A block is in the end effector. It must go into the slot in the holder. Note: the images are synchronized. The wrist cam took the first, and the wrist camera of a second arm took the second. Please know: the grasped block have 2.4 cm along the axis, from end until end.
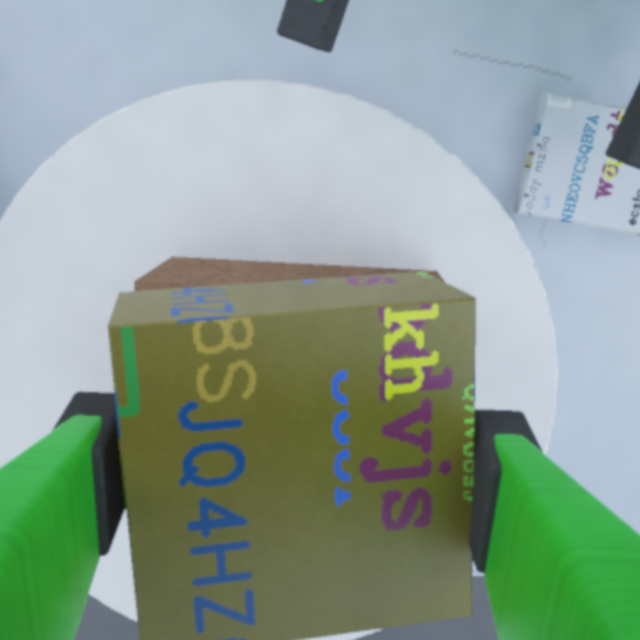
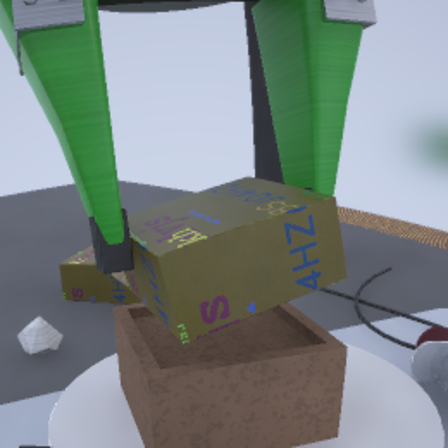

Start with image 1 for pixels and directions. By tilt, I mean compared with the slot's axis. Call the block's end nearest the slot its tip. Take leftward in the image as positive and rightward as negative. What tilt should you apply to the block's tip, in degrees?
-12°
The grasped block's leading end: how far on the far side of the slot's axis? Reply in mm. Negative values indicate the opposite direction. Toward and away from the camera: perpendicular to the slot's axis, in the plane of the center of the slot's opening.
-10.0
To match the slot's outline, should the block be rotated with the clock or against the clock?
with
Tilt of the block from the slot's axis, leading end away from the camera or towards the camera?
away
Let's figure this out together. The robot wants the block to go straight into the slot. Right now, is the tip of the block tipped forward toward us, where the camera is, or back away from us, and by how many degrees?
Back away from us, 3 degrees.
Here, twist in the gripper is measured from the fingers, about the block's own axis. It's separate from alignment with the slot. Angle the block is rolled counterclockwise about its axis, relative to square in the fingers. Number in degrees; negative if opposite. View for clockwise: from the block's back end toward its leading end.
5
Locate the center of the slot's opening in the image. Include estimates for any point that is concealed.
[288, 441]
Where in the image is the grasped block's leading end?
[282, 424]
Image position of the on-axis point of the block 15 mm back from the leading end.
[296, 458]
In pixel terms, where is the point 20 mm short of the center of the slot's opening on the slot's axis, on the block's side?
[279, 485]
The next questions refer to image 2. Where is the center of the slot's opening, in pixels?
[219, 323]
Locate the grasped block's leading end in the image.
[229, 283]
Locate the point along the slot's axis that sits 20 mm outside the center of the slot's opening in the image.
[218, 266]
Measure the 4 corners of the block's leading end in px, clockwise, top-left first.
[129, 290], [262, 240], [347, 278], [182, 344]
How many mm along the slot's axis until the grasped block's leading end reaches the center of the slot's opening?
17.1 mm
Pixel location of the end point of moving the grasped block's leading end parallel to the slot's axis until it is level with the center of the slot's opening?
[230, 334]
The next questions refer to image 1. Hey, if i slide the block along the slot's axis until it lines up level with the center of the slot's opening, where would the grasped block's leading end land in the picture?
[289, 393]
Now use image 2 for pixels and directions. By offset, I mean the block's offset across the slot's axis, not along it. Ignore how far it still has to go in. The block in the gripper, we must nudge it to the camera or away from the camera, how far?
Away from the camera, 9.5 mm.
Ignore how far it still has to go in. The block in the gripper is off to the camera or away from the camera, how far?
To the camera, 9.5 mm.
